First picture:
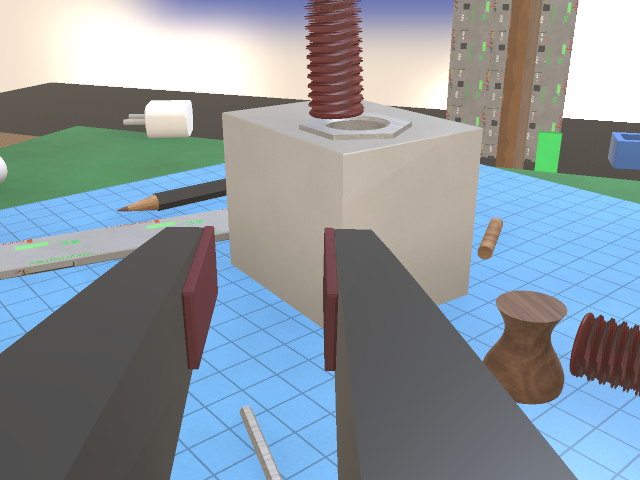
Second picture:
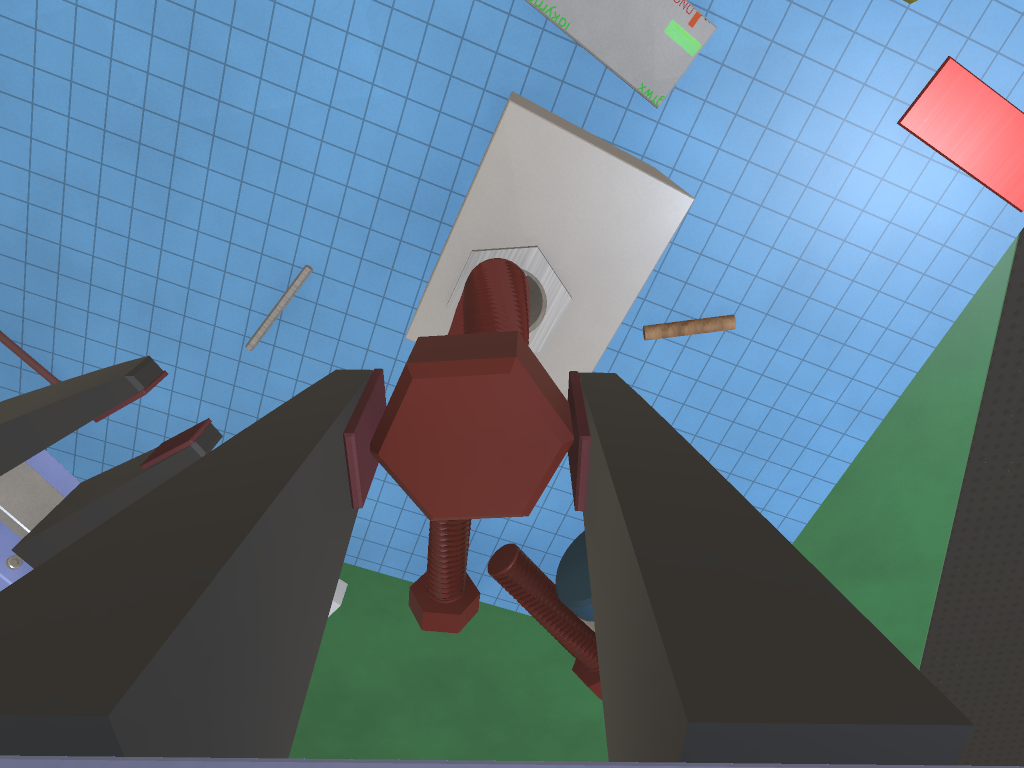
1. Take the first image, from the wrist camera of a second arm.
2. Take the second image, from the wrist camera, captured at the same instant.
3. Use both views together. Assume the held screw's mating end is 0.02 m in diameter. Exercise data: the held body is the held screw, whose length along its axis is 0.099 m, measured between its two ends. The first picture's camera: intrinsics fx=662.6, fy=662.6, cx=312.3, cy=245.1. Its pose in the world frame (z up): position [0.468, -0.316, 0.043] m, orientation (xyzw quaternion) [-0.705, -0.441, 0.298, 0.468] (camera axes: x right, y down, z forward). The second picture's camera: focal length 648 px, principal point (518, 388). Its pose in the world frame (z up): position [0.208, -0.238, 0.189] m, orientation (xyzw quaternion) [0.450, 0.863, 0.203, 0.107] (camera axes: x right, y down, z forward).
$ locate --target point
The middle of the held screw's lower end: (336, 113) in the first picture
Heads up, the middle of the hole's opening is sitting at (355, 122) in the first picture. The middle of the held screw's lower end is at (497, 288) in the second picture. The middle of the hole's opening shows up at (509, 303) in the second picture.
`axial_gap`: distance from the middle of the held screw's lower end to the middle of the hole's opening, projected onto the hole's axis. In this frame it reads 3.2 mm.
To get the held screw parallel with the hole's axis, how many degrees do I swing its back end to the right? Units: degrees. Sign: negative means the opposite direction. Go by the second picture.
1
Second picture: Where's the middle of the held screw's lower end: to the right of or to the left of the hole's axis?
left
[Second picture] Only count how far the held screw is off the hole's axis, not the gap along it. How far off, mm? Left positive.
3.8 mm
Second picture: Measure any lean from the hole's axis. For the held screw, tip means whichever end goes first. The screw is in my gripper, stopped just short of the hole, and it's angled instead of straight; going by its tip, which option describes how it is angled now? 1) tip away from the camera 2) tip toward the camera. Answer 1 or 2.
1
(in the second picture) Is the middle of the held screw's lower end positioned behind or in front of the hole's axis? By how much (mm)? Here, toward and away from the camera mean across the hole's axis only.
5.7 mm in front
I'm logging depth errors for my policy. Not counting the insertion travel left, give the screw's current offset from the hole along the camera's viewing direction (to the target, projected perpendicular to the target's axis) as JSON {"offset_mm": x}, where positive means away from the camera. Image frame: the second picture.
{"offset_mm": -5.7}
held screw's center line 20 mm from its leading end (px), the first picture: (334, 54)
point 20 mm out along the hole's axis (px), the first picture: (356, 64)
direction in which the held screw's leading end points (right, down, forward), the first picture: [0.05, 0.92, 0.38]
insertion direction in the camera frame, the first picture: [0.01, 0.92, 0.38]
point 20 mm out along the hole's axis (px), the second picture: (507, 326)
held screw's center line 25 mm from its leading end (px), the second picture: (493, 313)
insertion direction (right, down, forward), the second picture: [0.00, -0.45, 0.89]
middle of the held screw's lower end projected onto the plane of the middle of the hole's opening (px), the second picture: (498, 285)
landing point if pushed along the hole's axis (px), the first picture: (336, 122)
